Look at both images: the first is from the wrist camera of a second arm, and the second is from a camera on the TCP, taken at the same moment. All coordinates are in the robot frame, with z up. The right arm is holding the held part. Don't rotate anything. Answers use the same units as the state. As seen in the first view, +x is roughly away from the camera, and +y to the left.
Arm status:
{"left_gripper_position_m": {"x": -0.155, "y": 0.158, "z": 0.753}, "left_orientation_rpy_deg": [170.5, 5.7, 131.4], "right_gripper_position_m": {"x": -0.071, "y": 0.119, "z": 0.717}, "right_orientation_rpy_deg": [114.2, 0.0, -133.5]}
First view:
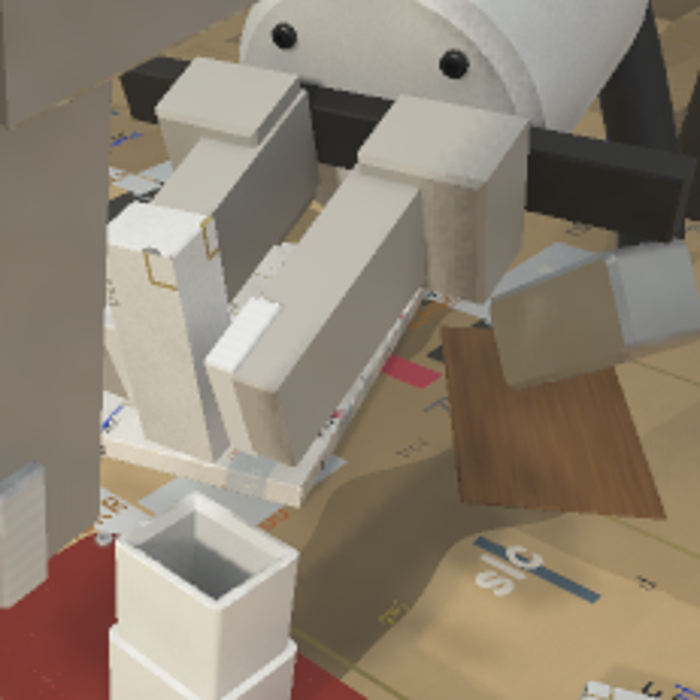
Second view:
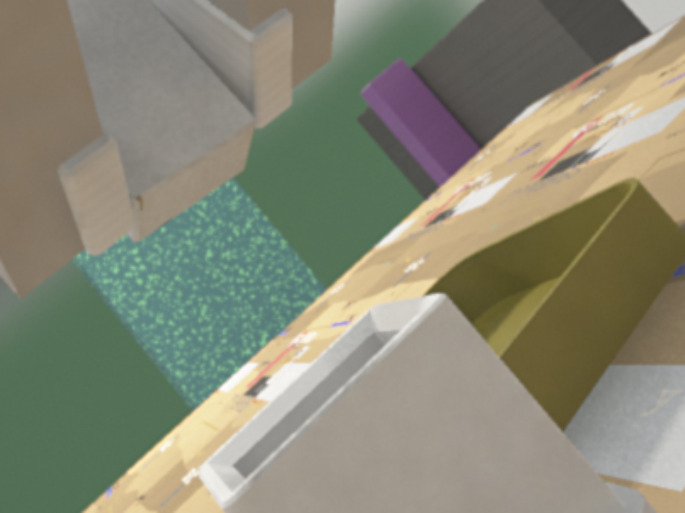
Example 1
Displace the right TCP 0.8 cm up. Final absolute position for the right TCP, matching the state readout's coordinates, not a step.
{"x": -0.071, "y": 0.119, "z": 0.725}
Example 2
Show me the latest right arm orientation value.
[114.2, 0.0, -133.5]
